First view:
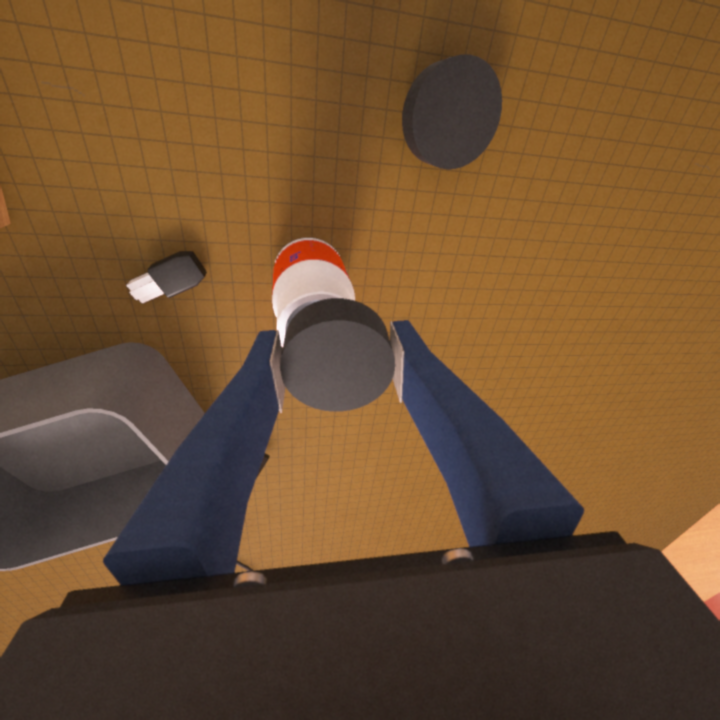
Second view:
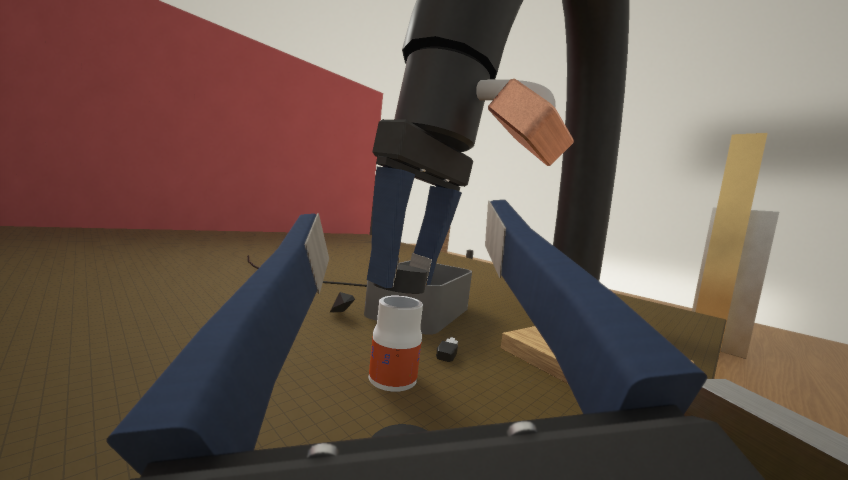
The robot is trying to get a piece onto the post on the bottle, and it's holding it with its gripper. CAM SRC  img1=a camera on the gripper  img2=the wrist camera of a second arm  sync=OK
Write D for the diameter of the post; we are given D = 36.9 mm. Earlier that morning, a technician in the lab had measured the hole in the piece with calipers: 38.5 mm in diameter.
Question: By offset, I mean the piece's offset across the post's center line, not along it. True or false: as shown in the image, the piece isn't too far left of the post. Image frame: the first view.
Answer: True
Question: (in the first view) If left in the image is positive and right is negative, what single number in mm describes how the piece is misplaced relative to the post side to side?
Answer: -5.9 mm
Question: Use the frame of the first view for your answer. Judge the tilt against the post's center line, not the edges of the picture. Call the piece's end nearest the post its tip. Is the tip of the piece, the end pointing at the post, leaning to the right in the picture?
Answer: Yes
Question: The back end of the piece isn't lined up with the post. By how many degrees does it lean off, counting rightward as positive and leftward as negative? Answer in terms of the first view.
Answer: -6.0°
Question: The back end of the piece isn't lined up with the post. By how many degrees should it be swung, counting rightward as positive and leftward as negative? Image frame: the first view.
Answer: +6.0°
